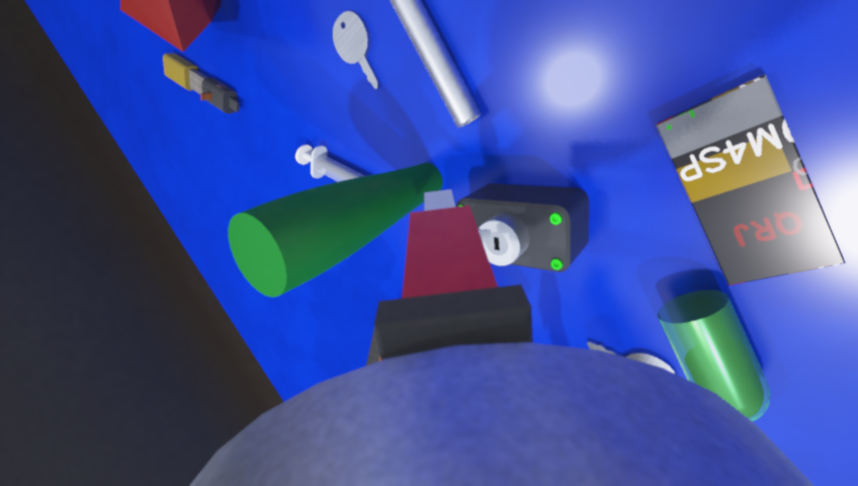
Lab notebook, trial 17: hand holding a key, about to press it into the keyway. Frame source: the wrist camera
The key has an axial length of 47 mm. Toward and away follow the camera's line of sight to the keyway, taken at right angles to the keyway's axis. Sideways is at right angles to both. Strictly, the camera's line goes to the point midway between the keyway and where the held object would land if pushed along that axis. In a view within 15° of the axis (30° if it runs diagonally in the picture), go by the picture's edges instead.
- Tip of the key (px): [488, 231]
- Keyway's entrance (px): [496, 243]
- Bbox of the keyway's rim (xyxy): [493, 236, 499, 250]
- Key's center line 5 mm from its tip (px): [483, 234]
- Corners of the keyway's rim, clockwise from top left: [493, 236], [498, 237], [499, 250], [494, 249]
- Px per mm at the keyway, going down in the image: 2.1
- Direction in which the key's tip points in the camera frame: [0.57, -0.28, 0.77]
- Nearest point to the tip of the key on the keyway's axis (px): [490, 248]

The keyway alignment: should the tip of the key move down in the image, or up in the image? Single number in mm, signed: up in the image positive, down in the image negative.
-6.8

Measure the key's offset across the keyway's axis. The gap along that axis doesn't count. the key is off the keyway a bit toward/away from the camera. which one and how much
toward, 5.0 mm

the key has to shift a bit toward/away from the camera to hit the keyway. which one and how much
away, 5.0 mm
